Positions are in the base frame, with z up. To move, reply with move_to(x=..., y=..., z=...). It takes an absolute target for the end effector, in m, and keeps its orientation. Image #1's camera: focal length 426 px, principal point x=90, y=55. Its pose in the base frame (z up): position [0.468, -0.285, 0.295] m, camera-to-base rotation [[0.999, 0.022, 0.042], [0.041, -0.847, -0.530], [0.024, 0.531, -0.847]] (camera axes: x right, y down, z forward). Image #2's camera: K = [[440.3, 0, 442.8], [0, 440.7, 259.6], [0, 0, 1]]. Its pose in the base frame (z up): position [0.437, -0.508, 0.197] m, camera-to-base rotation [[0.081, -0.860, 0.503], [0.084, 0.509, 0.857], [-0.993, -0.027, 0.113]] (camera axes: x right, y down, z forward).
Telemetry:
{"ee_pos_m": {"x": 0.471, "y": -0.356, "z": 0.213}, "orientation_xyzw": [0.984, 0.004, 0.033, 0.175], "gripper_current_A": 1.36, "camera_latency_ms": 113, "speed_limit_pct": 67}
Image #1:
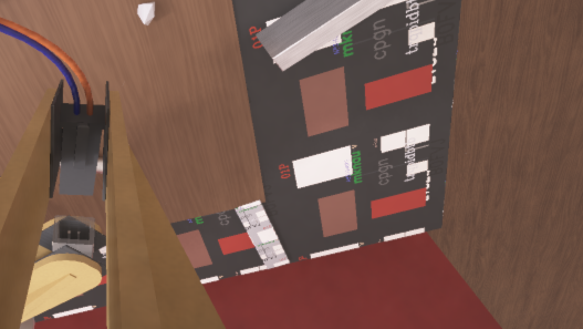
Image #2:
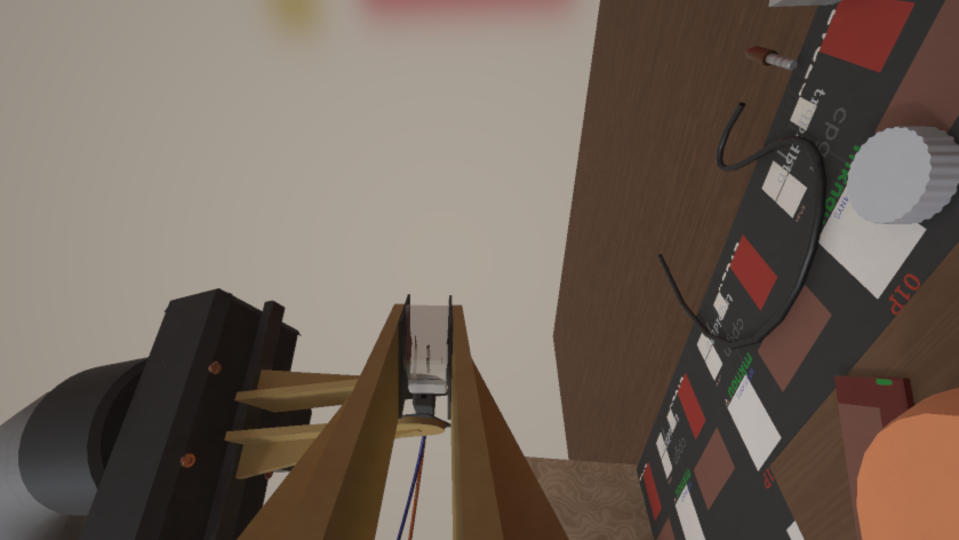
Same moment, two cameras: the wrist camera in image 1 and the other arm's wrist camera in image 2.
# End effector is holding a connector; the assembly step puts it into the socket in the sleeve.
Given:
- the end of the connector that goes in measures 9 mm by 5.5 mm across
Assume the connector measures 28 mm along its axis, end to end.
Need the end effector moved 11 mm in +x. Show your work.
Now at {"x": 0.471, "y": -0.356, "z": 0.213}
Move by {"x": 0.011, "y": 0.000, "z": 0.000}
x: 0.471 + 0.011 = 0.482
y: -0.356 + 0.000 = -0.356
z: 0.213 + 0.000 = 0.213
Answer: move_to(x=0.482, y=-0.356, z=0.213)
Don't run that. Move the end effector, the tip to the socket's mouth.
move_to(x=0.471, y=-0.380, z=0.209)
